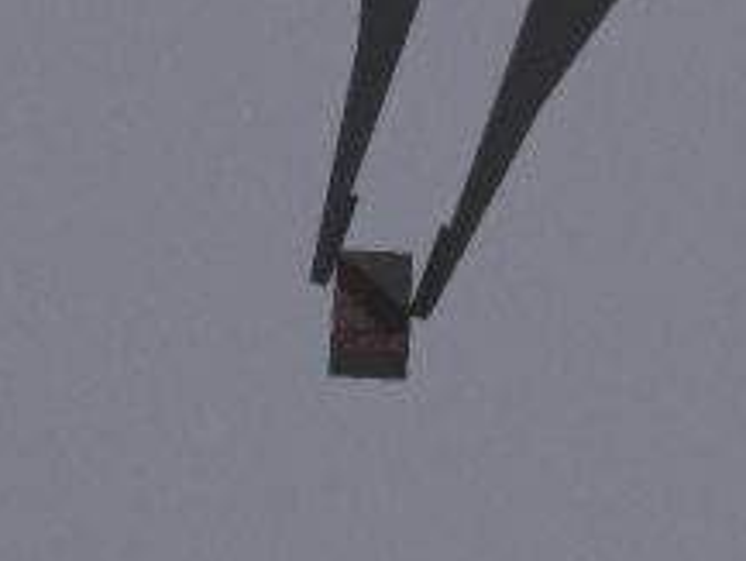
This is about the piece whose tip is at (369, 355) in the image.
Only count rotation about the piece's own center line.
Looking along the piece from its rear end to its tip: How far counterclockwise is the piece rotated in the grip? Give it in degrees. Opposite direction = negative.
-14
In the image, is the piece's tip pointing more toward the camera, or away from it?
toward
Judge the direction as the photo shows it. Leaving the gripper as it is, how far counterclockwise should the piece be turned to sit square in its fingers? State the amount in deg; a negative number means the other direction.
-14
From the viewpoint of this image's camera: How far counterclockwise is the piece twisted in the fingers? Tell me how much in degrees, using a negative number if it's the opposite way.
14
